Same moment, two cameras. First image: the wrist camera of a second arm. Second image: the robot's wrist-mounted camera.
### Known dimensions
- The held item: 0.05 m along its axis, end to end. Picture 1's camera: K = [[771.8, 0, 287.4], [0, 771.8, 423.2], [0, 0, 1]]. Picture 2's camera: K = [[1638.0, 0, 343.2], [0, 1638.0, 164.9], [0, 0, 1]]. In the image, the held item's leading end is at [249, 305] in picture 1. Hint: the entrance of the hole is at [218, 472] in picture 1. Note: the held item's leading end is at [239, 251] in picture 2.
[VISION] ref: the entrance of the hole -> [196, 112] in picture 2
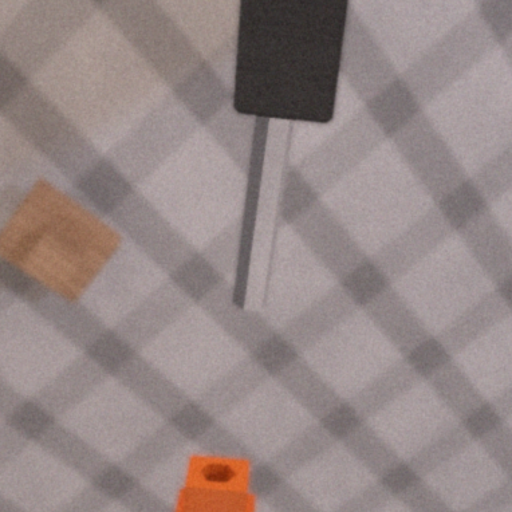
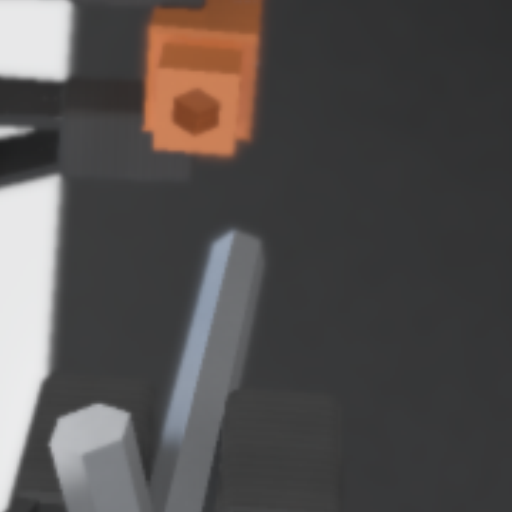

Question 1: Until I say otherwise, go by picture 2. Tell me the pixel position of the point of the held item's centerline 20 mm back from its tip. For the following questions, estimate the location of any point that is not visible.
[207, 386]
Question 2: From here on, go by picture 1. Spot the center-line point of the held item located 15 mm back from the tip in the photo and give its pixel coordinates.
[264, 195]
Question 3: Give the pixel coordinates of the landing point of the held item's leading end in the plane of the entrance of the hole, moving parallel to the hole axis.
[236, 453]
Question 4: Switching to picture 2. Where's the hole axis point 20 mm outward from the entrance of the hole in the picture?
[180, 203]
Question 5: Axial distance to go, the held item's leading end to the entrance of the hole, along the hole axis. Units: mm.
23.6 mm
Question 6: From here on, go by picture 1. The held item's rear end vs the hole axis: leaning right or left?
right
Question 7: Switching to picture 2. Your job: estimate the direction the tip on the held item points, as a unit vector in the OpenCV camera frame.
[0.06, -0.46, 0.88]
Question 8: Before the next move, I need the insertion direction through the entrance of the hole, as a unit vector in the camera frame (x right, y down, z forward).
[-0.01, -0.43, 0.90]
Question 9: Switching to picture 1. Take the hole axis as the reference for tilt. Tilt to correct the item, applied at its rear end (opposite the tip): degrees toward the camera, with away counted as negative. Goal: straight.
-4°
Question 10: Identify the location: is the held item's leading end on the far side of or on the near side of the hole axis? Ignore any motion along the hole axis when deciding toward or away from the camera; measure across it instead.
far side
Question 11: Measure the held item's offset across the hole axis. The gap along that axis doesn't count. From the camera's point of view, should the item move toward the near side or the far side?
Toward the near side.
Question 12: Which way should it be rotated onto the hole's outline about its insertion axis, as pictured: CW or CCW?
CW
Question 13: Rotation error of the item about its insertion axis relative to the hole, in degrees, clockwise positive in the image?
-13
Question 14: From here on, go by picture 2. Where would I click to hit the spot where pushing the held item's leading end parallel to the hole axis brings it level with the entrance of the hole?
[249, 138]
